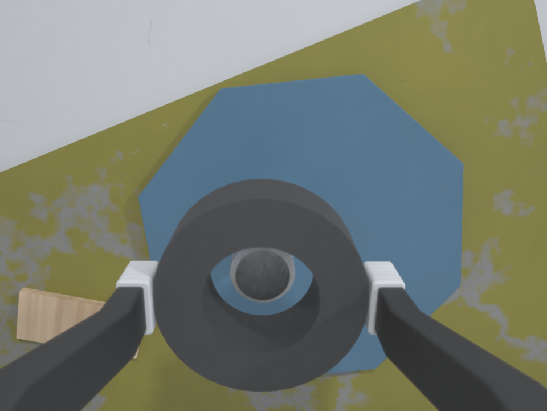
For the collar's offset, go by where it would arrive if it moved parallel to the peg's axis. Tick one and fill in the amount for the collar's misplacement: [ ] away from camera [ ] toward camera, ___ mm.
Toward camera, 6 mm
